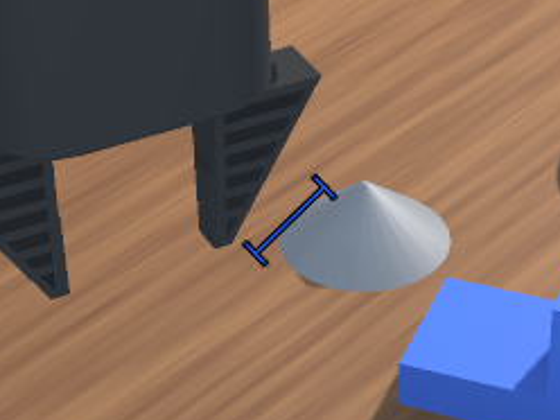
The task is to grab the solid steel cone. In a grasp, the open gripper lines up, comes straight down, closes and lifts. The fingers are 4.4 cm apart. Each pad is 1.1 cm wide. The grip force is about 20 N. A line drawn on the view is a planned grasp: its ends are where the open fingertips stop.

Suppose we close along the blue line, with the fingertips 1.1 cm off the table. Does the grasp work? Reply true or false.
false
